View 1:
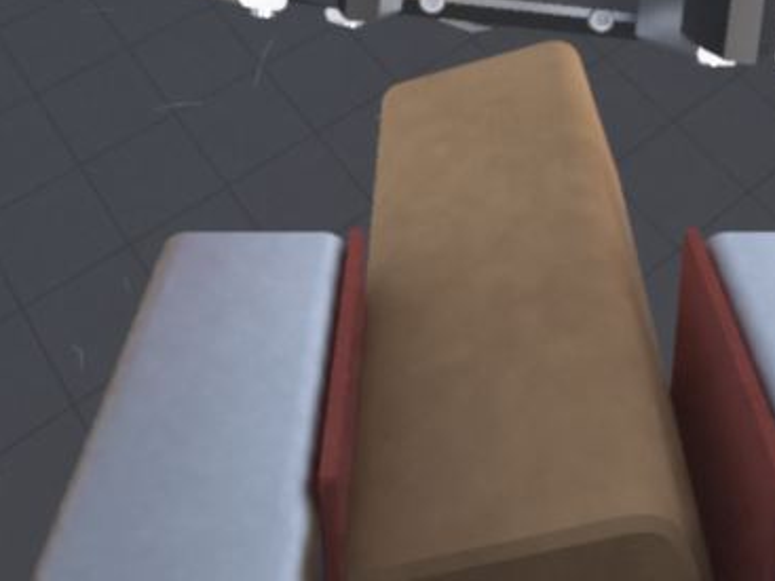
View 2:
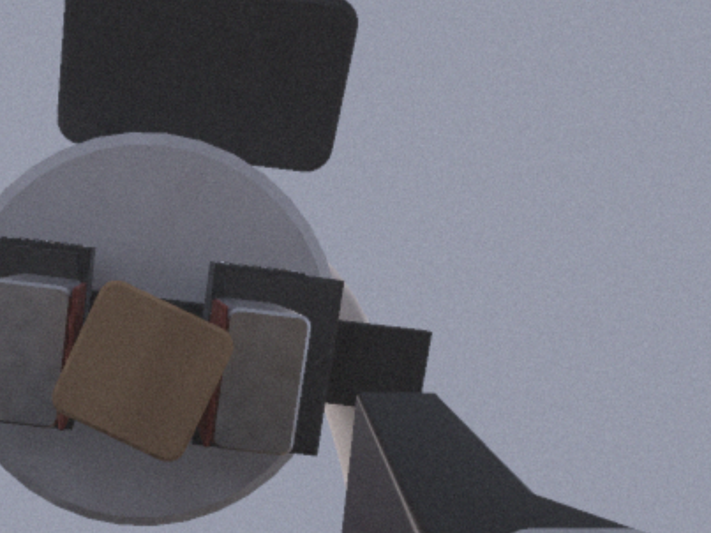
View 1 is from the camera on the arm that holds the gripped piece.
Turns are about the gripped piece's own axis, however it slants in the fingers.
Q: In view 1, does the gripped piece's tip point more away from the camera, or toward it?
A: away
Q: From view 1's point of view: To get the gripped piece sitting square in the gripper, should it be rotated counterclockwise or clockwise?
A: clockwise
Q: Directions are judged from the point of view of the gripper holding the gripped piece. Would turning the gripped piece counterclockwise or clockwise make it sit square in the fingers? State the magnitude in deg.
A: clockwise, 19°
